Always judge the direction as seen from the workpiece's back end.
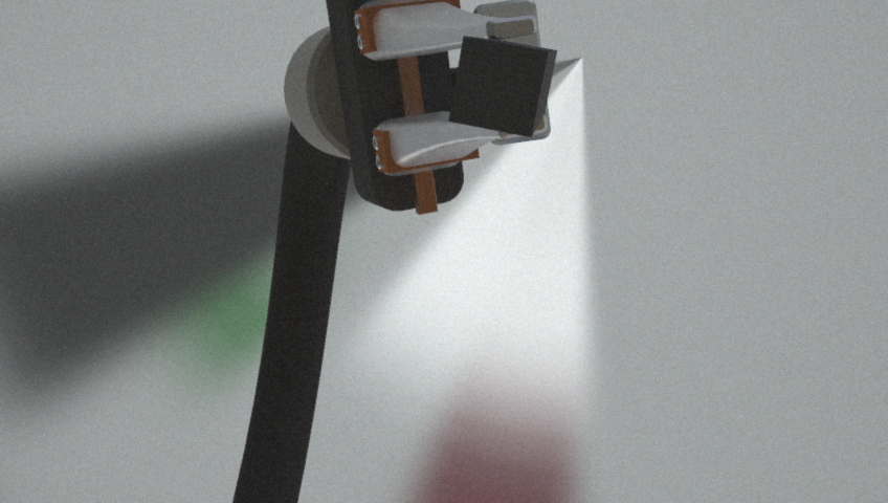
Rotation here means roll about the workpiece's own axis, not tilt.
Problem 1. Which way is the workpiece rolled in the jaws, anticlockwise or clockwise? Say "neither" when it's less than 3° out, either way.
Anticlockwise

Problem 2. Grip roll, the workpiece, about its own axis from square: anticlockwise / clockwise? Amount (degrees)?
Anticlockwise, 18°
